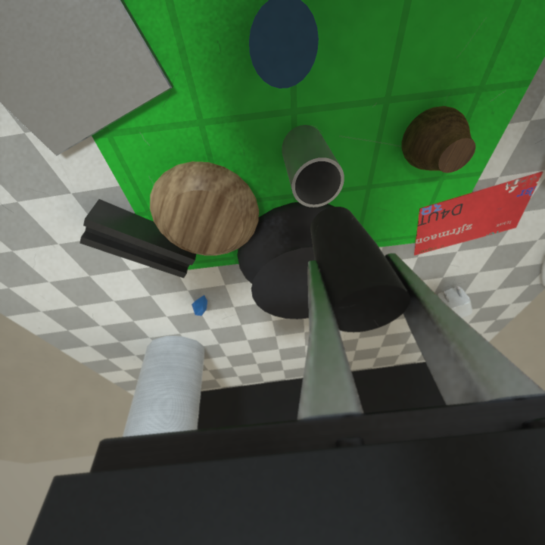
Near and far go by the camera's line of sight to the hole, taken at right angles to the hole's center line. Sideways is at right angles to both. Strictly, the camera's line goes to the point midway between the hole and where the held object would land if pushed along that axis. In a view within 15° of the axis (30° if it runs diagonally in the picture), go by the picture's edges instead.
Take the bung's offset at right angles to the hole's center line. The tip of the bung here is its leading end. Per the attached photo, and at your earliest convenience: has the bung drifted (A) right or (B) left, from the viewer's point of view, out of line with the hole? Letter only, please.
B

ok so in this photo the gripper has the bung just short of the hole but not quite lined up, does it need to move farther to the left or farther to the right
farther to the right
